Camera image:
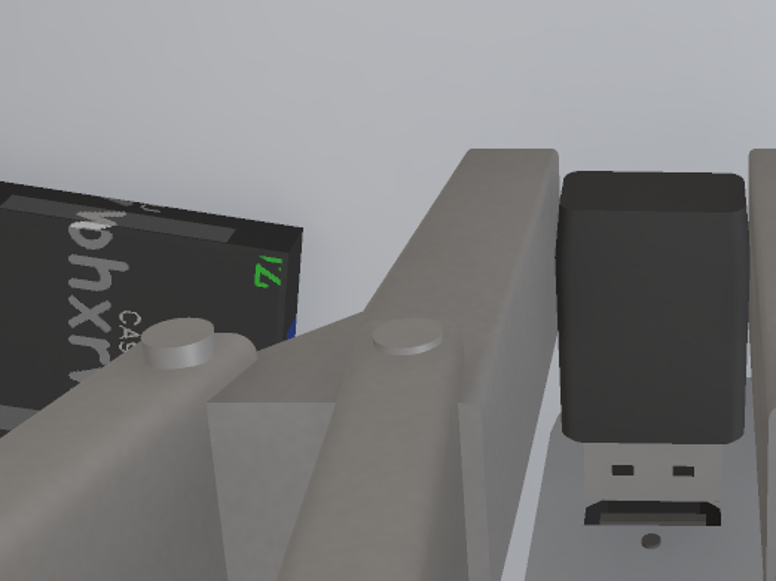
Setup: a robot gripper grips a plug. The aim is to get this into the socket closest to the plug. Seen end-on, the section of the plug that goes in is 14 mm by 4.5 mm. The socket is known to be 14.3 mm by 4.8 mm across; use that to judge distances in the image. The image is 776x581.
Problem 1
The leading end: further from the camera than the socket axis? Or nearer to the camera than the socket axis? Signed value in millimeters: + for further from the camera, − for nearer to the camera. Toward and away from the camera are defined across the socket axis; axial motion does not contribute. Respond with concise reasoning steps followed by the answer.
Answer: Leading end at [654, 487], socket at [653, 511]
Gap along the axis ≈ 3.0 mm
Pushed straight in, it lands at [654, 511]
Its miss has a component of 0.4 px nearer to the camera
Scale that way ≈ 5.9 px/mm
Offset = 0.4 / 5.9 = 0.1 mm
So: -0.1
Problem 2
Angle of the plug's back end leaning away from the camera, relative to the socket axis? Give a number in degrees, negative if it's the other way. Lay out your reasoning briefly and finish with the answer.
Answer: Leading end at [654, 487]
30 mm back along its center line: [653, 246]
If it were straight, that would be at [651, 231]
The difference has a component of 13.4 px nearer to the camera
At about 4.7 px/mm, that's 13.4 / 4.7 = 2.9 mm
Its back end leans asin(2.9 / 30) = 6° that way, so its leading end points further from the camera
So: -6
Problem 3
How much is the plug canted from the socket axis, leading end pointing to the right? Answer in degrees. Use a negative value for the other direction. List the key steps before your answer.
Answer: Leading end at [654, 487]
30 mm back along its center line: [653, 246]
If it were straight, that would be at [651, 231]
The difference has a component of 1.6 px to the right
At about 10.42 px/mm, that's 1.6 / 10.42 = 0.2 mm
Its back end leans asin(0.2 / 30) = 0° that way
So: 0
